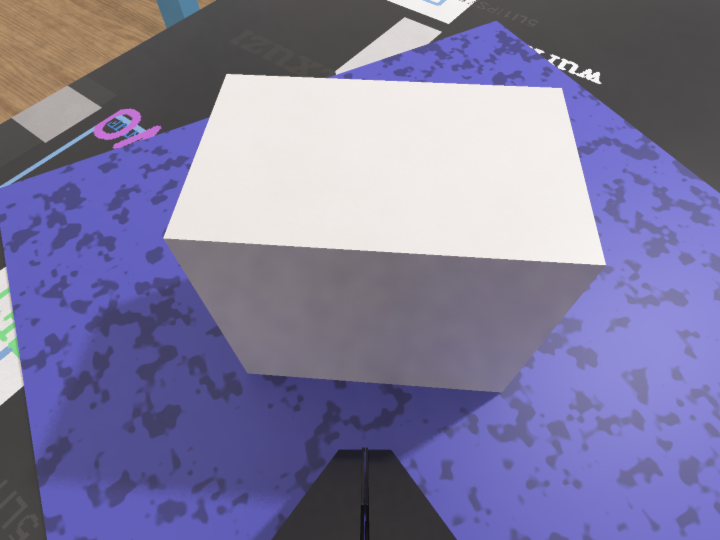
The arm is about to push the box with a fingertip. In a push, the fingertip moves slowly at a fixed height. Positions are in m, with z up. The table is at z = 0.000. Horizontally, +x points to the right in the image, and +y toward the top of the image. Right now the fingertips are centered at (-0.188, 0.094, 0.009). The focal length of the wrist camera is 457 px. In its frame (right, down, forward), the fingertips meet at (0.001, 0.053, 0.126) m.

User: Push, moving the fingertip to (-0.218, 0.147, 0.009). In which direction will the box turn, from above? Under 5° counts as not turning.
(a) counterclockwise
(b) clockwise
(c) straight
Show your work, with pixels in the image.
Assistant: The push goes from (365, 461) to (276, 294).
In the image, it goes mostly up.
The center of mass is at (380, 252). Projected to the push's height, it's at (378, 300).
The push's line passes left of the center of mass.
Pushing up, left of the center of mass, turns it clockwise.
Answer: b
